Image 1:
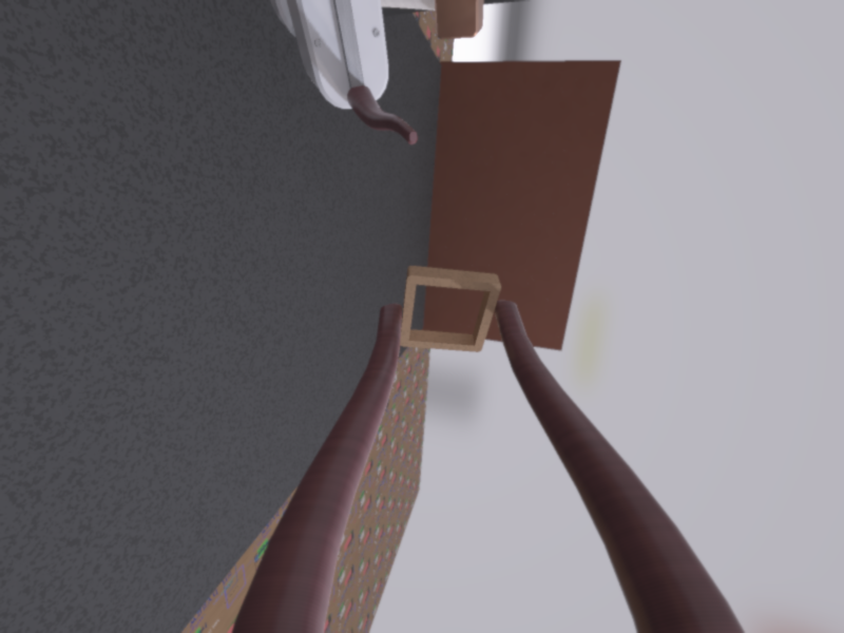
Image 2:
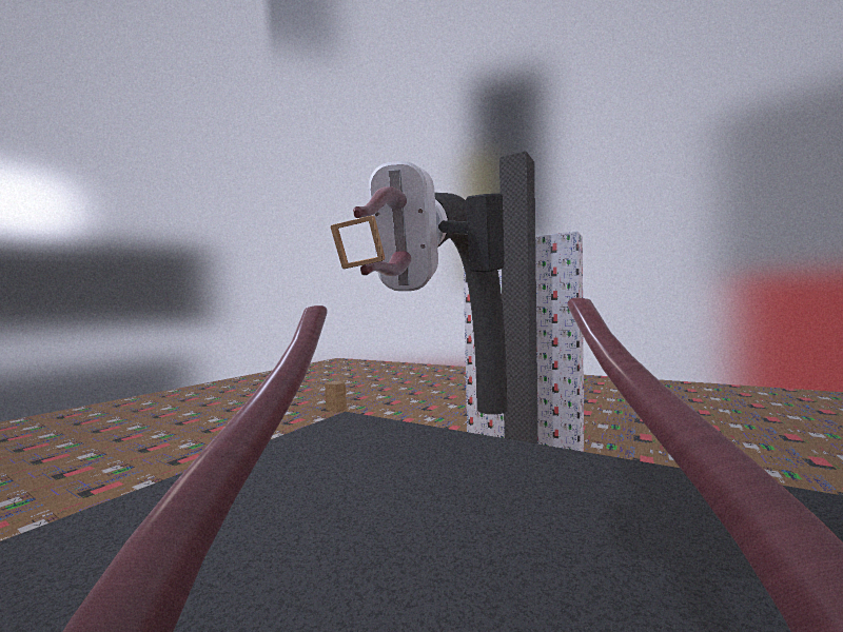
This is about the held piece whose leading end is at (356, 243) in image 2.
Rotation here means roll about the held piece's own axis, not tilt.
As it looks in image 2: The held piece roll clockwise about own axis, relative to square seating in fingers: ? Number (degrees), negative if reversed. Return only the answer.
-8.7
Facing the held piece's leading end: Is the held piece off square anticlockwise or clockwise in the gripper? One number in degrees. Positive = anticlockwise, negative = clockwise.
+8.7
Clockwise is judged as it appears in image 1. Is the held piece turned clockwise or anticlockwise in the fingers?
clockwise
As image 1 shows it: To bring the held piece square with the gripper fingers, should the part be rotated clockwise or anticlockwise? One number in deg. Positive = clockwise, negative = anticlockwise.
-8.7
